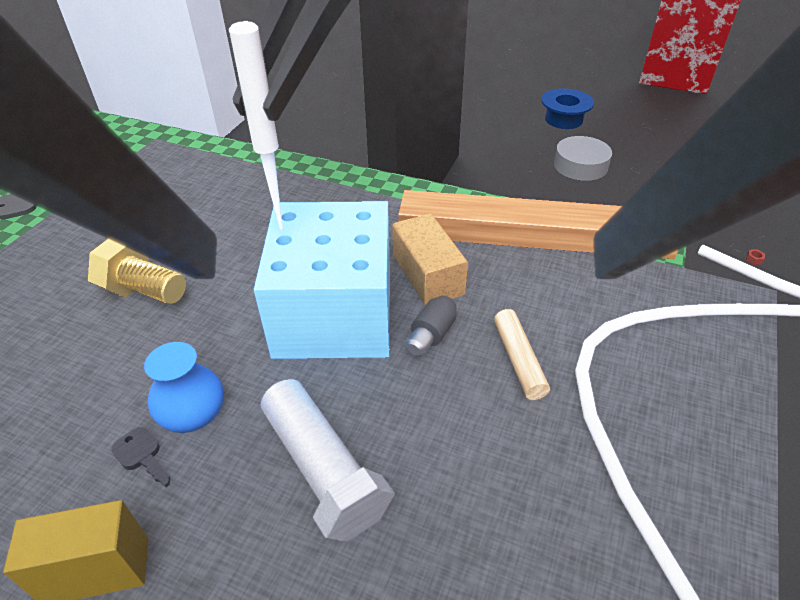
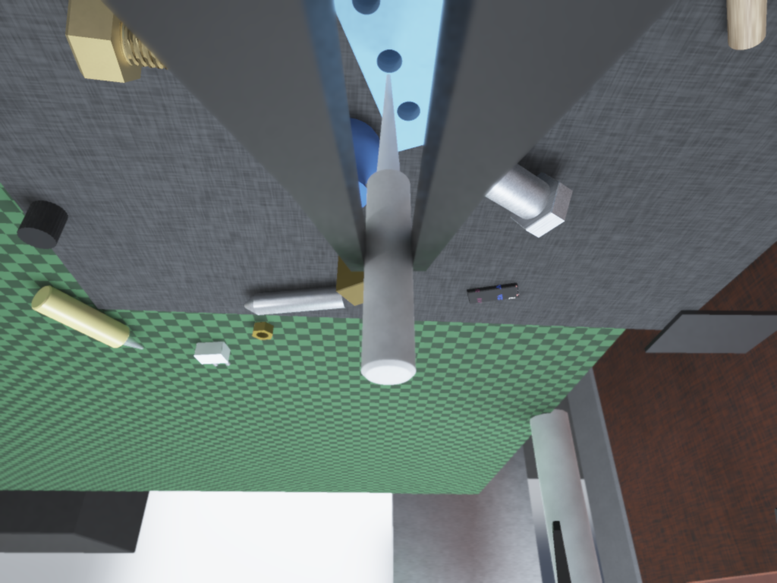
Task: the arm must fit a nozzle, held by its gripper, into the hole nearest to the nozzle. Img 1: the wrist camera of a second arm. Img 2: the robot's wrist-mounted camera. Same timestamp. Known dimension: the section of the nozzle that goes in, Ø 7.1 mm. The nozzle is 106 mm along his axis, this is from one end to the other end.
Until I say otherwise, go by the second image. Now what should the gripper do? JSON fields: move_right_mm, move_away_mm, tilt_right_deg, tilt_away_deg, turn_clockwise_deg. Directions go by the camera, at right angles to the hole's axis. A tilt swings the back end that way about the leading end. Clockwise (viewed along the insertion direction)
{"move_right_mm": 0.3, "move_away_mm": 0.0, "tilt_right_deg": 0, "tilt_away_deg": 0, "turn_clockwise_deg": 0}
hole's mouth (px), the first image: (283, 240)
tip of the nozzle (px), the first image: (281, 228)
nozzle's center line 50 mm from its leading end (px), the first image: (265, 146)
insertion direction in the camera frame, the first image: [0.01, 0.71, 0.70]
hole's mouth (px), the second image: (389, 61)
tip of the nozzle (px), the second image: (388, 75)
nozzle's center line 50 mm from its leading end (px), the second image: (388, 186)
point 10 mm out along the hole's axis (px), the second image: (389, 79)
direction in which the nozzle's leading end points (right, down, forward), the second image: [0.00, -0.84, 0.54]
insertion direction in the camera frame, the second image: [0.00, -0.84, 0.54]
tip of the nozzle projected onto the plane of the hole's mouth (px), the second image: (388, 61)
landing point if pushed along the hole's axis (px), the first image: (283, 240)
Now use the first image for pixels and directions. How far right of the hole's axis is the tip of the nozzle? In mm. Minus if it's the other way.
-0.3
